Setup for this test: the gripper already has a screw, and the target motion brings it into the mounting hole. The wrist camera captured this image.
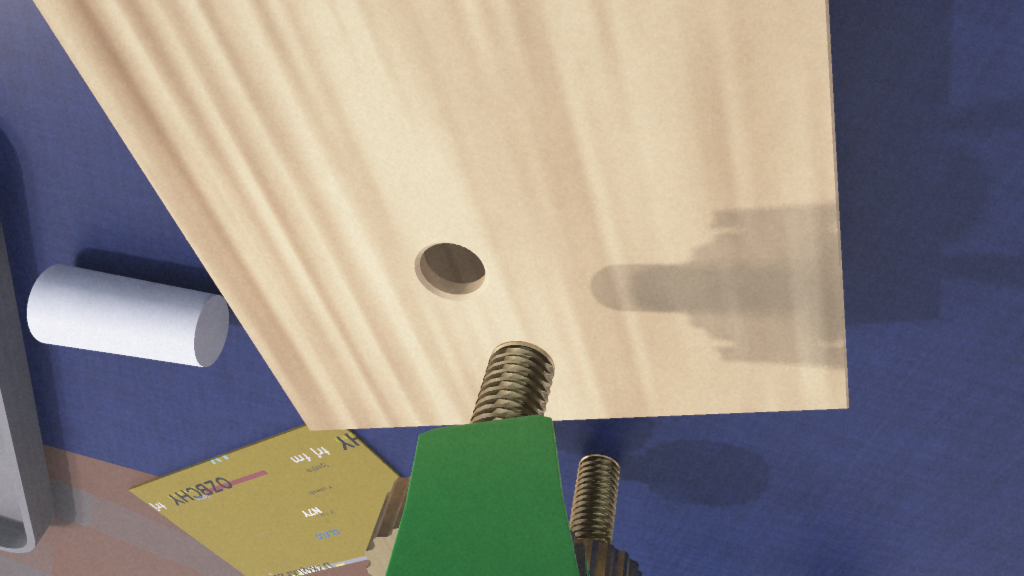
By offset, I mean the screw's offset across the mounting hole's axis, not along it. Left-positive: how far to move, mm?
14.5 mm
